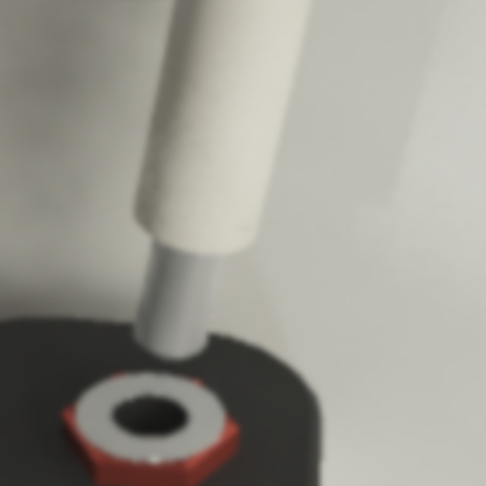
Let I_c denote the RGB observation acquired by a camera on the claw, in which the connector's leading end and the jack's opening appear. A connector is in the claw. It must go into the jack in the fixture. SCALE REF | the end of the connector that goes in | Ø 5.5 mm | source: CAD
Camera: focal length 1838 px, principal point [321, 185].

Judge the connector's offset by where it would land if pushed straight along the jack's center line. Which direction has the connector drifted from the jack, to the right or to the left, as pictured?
It has drifted to the right.
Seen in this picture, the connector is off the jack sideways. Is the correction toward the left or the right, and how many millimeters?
Toward the left, 1 mm
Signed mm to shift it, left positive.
1 mm
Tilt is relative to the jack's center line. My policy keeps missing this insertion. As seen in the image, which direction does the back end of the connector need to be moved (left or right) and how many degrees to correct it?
Left, 7.4 degrees
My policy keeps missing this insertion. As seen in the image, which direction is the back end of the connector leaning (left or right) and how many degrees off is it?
Right, 7.4 degrees
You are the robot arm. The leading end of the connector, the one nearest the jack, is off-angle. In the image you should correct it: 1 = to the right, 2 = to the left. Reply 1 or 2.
1
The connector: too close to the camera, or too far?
Too far
